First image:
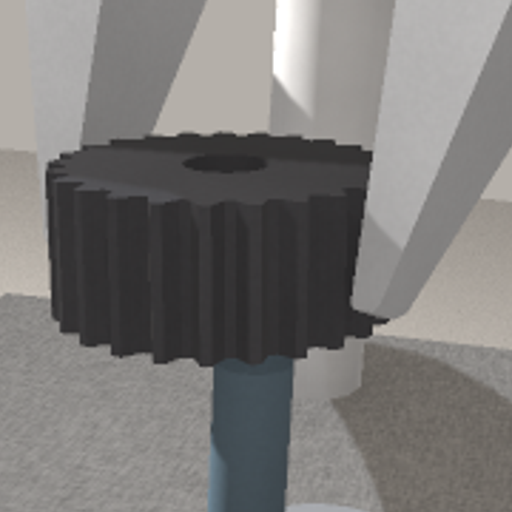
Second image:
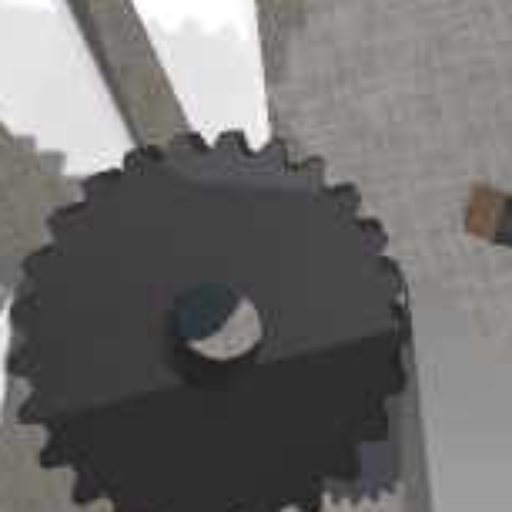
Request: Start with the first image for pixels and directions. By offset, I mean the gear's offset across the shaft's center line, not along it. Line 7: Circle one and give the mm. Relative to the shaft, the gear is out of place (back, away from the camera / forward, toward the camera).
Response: Back, away from the camera, 3 mm

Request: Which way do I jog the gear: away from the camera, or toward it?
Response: toward

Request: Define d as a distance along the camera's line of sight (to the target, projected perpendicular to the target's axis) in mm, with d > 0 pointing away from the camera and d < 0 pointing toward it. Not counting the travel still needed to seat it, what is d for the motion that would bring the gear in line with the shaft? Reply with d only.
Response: -3

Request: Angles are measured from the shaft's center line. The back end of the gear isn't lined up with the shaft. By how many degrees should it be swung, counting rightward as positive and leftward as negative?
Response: +3°

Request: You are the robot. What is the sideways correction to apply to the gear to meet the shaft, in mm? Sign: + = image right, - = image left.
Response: +4 mm

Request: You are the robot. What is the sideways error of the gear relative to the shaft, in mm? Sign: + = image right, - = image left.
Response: -4 mm

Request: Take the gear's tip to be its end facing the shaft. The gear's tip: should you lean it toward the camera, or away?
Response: away

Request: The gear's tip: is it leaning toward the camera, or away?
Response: toward
